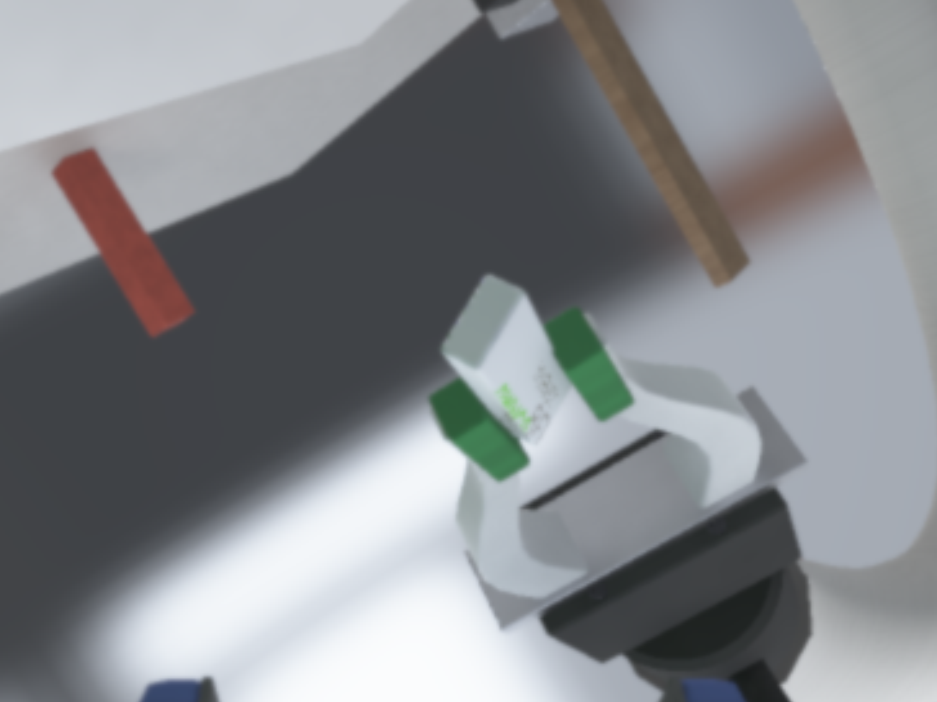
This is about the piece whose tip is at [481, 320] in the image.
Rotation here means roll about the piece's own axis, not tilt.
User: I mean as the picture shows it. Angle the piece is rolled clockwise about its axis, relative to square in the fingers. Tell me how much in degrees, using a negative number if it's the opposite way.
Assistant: -31

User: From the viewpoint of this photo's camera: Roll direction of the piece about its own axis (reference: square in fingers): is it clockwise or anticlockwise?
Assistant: anticlockwise

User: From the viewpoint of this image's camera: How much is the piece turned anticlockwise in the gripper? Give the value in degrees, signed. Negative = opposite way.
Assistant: 31
